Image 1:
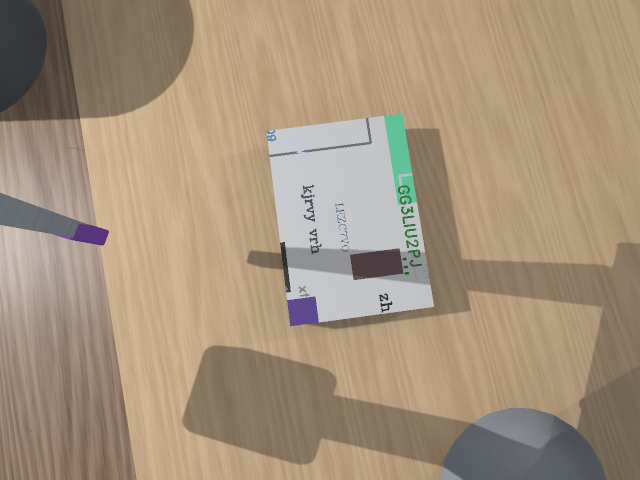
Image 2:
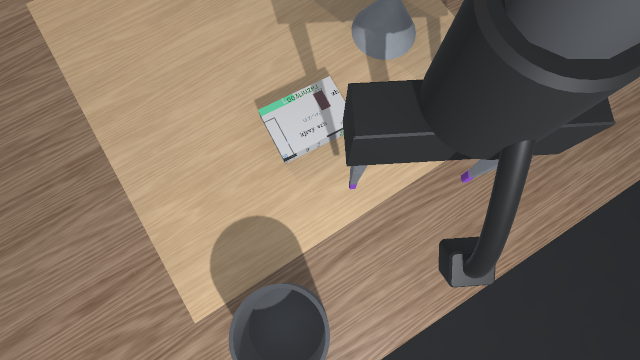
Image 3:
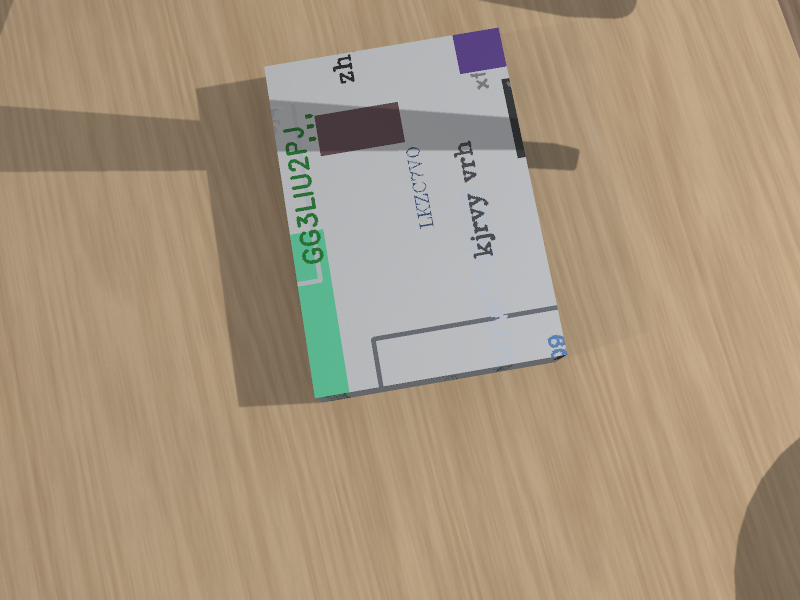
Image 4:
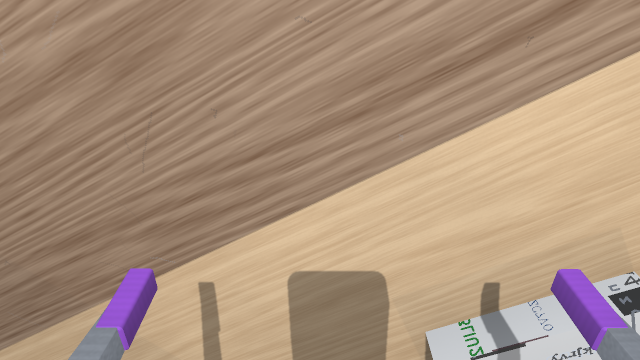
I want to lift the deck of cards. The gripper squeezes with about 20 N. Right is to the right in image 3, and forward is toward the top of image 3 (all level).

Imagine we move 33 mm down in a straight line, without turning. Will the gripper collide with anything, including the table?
No.
